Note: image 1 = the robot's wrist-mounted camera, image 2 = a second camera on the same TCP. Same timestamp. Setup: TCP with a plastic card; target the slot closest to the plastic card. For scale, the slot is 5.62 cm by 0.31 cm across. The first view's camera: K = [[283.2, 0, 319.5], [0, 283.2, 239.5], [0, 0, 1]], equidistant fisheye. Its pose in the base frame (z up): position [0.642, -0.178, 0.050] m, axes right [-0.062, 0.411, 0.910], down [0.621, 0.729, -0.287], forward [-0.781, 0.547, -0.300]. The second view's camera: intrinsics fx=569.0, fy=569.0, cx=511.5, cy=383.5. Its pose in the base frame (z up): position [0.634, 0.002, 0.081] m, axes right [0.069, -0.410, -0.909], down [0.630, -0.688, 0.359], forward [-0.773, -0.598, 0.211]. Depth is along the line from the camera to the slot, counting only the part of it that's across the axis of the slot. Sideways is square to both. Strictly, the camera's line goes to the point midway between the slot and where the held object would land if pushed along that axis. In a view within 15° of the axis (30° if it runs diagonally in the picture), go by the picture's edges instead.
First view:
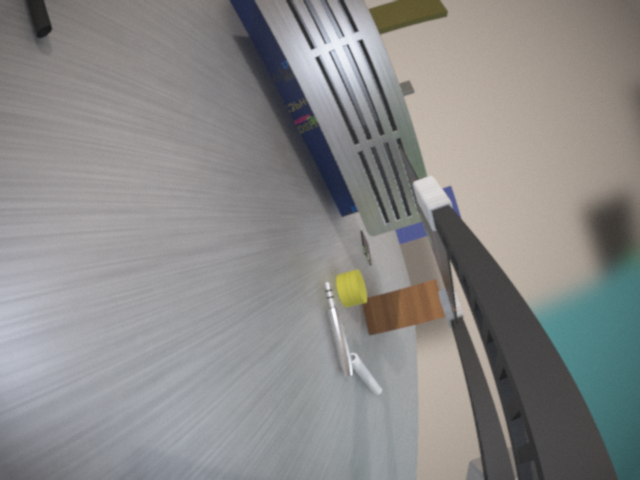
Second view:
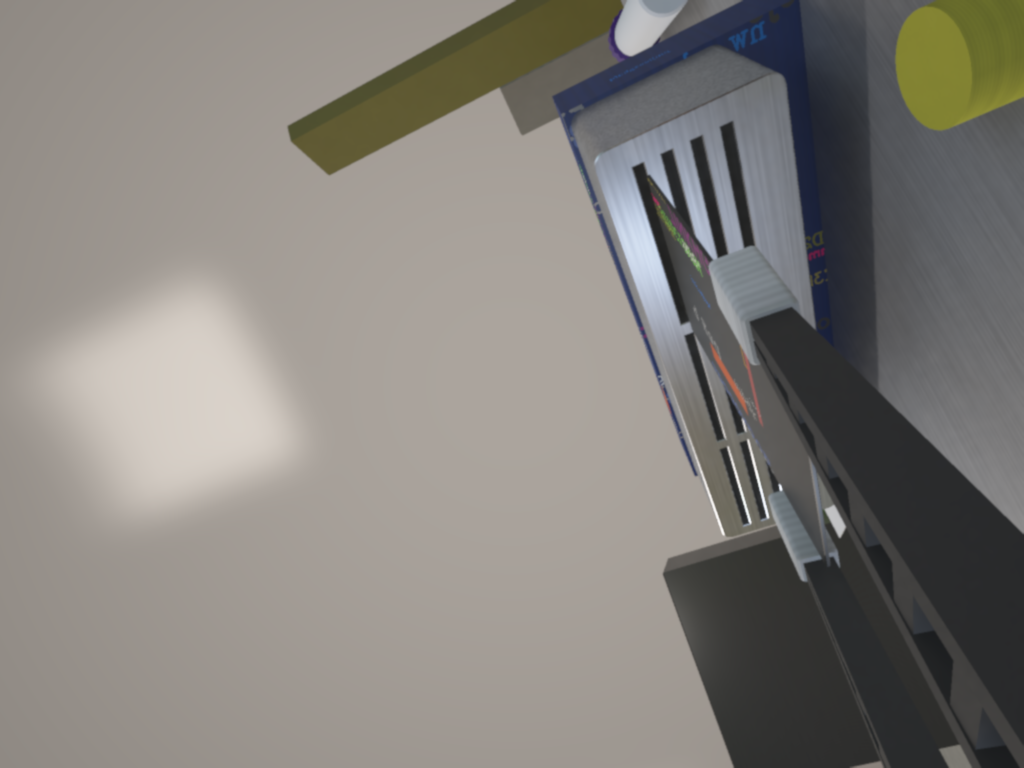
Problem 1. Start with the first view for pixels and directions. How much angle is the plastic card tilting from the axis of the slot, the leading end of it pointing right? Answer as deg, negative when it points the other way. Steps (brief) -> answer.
Leading end at (411, 183)
50 mm back along its center line: (431, 231)
If it were straight, that would be at (432, 231)
The difference has a component of 0.2 px left
At about 2.07 px/mm, that's 0.2 / 2.07 = 0.1 mm
Its tail end leans asin(0.1 / 50) = 0° that way
Answer: 0
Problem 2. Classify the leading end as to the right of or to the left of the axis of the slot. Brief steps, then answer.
Leading end at (411, 183), slot at (410, 178)
Gap along the axis ≈ 5.6 mm
Pushed straight in, it lands at (409, 179)
Its miss has a component of 1.4 px left
Scale that way ≈ 1.55 px/mm
Offset = 1.4 / 1.55 = 0.9 mm
Answer: Left
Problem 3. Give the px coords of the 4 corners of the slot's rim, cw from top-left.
(395, 139), (400, 137), (422, 212), (418, 213)
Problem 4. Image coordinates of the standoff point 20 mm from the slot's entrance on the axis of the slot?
(417, 193)
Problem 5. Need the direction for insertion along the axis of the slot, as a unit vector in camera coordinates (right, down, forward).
[0.06, -0.62, 0.78]
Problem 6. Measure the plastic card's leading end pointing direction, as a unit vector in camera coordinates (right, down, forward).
[0.07, -0.62, 0.78]
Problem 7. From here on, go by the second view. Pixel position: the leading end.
(672, 259)
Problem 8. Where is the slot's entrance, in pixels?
(664, 251)
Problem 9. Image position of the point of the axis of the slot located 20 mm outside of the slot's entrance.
(684, 285)
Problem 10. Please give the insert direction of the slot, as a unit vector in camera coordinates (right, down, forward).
[-0.07, -0.63, 0.77]
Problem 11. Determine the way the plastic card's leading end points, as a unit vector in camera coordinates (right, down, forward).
[-0.07, -0.63, 0.77]
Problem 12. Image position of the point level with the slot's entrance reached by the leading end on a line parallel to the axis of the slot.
(667, 250)
